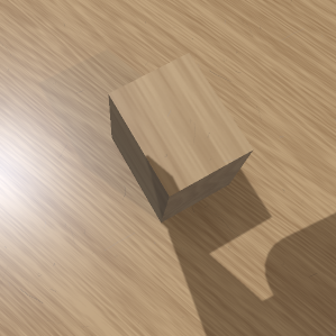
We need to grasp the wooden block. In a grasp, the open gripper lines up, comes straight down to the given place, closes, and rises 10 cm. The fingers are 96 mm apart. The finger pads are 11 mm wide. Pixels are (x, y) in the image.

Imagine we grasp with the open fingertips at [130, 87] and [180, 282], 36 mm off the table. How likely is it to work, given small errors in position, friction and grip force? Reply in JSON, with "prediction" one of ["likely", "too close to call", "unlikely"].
{"prediction": "too close to call"}
